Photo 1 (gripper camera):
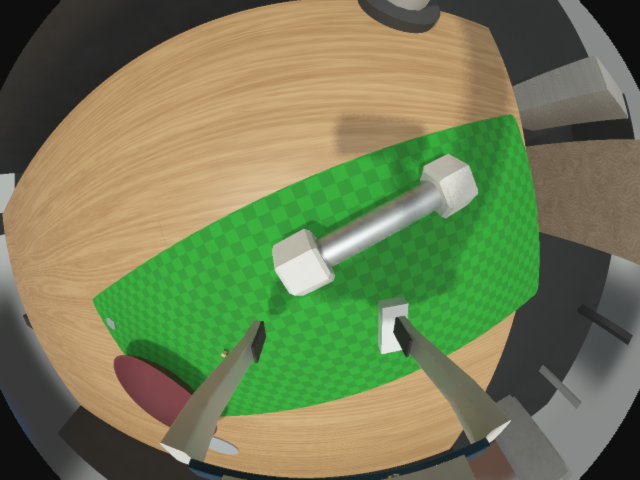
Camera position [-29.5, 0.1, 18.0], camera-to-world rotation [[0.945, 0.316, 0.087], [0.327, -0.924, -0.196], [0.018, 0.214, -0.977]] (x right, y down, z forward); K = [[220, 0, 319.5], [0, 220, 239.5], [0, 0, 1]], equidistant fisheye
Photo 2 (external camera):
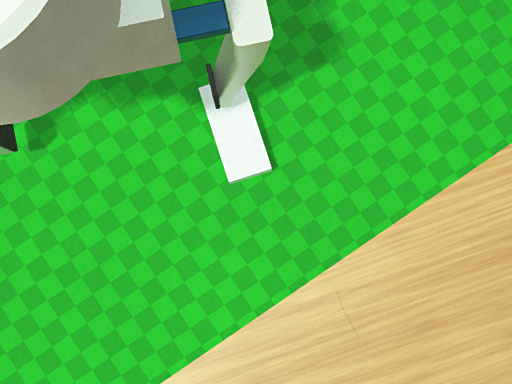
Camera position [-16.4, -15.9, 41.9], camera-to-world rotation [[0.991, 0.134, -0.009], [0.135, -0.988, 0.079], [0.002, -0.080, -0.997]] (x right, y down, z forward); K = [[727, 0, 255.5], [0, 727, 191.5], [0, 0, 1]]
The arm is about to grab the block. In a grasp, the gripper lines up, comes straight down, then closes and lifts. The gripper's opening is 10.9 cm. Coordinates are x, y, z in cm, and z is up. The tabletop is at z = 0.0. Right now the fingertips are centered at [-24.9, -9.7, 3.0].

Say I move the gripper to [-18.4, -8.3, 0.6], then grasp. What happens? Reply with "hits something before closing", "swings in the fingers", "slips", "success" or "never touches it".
success

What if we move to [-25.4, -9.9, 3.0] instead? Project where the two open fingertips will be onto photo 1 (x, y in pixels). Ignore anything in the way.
[258, 328] and [388, 325]
